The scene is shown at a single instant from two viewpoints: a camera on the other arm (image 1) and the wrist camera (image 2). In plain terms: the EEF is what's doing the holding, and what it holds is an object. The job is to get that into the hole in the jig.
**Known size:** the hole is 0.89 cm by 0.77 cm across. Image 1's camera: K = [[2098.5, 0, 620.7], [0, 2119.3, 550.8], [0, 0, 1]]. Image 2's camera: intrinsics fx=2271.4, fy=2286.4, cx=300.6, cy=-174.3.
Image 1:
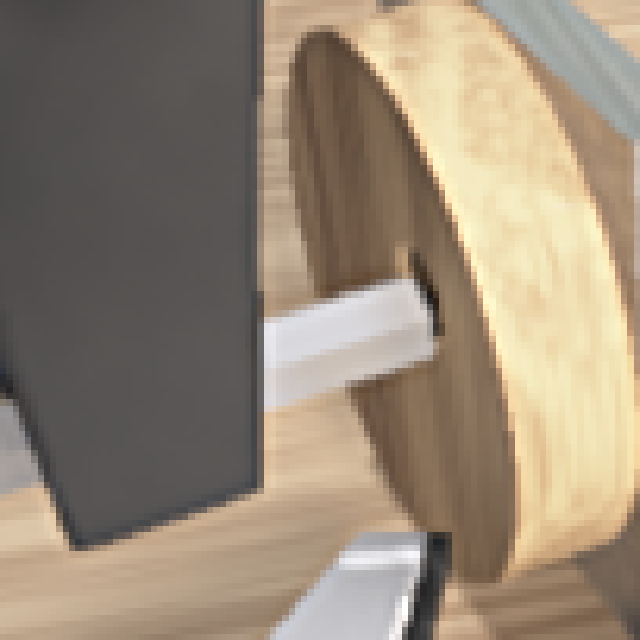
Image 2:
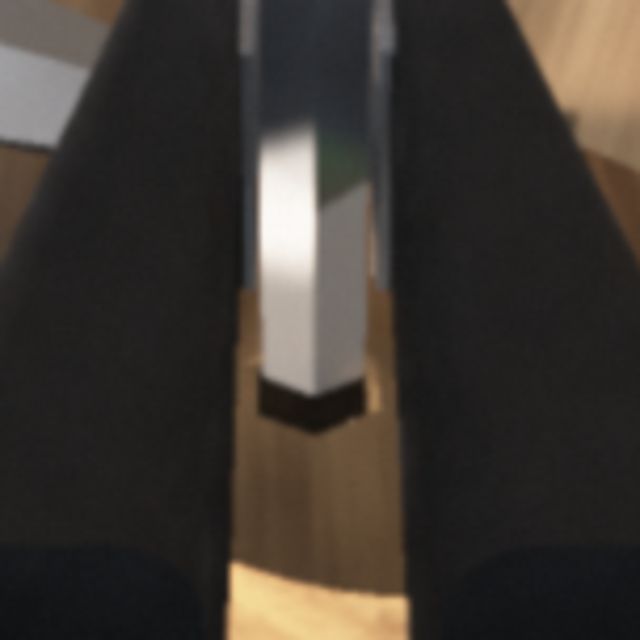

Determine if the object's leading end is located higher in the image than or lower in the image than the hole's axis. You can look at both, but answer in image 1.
lower
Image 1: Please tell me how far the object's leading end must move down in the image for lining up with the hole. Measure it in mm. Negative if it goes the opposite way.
-2
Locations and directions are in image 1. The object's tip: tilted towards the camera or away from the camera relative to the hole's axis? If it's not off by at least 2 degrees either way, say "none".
none
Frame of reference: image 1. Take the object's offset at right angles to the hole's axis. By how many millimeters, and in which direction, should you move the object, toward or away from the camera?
1 mm toward the camera
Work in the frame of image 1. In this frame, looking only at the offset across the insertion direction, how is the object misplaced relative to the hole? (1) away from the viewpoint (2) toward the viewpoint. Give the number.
1
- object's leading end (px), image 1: (419, 315)
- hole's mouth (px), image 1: (419, 294)
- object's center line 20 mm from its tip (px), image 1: (207, 382)
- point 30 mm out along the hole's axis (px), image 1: (92, 397)
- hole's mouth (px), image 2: (312, 384)
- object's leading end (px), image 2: (313, 361)
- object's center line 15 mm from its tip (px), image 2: (314, 184)
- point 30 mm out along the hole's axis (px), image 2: (313, 11)
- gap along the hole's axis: 0 mm
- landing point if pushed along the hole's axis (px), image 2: (313, 363)
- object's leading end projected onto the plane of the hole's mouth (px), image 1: (421, 315)
